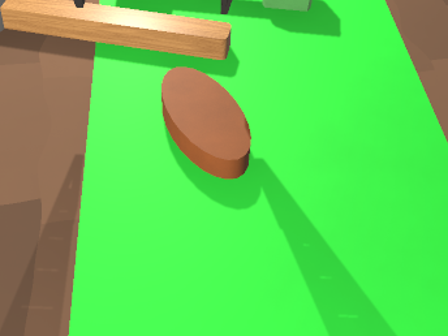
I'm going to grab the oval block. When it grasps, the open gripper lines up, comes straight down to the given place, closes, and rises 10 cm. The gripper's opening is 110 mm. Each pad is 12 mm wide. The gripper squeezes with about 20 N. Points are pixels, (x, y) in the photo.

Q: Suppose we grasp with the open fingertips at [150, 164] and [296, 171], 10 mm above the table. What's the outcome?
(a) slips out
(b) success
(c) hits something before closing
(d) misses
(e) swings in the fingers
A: a
